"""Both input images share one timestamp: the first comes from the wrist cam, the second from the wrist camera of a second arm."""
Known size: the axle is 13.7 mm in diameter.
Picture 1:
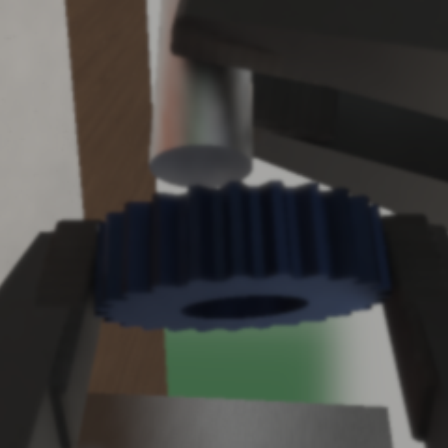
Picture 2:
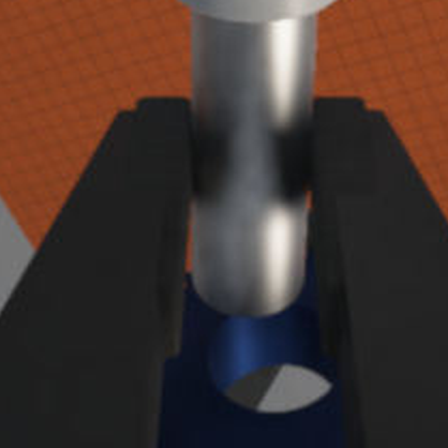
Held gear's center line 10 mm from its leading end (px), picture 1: (244, 306)
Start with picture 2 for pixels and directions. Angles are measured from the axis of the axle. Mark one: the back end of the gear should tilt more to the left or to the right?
left
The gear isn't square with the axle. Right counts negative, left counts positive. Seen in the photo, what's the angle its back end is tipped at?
-5°
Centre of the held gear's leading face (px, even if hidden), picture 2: (275, 352)
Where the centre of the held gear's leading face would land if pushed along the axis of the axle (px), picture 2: (276, 308)
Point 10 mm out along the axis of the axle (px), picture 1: (199, 241)
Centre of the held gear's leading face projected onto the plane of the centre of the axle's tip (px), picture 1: (240, 179)
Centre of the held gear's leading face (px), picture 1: (240, 227)
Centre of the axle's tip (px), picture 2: (248, 272)
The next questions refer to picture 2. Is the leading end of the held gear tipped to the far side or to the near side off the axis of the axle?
Far side
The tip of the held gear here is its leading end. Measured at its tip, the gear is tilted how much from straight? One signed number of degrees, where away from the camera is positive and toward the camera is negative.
+3°
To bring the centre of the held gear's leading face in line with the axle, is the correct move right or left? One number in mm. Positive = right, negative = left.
-3.6
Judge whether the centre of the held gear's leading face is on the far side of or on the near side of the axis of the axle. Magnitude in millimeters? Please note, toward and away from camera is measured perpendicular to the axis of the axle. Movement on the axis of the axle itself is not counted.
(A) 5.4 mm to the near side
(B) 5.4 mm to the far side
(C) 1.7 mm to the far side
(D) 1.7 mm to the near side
A
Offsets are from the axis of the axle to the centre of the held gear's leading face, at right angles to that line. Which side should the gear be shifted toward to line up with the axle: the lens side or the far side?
the far side
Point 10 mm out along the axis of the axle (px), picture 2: (246, 335)
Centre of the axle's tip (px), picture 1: (201, 168)
